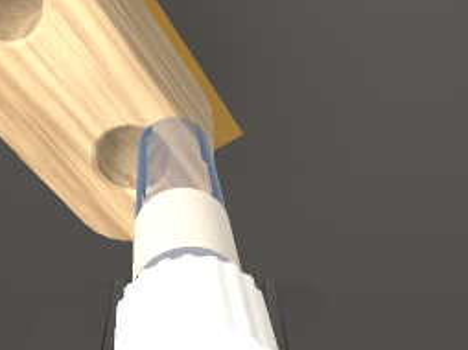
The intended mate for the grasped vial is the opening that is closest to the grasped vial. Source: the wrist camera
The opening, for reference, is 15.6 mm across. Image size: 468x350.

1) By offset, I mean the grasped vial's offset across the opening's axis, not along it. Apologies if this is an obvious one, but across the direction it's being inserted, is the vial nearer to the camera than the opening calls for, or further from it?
nearer
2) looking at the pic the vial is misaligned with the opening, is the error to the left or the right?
to the right
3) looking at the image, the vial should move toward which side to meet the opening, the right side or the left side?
the left side
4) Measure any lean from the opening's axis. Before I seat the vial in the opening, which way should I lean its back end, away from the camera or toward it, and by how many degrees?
Away from the camera, by 10 degrees.
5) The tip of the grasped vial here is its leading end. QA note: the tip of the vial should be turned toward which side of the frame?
Right
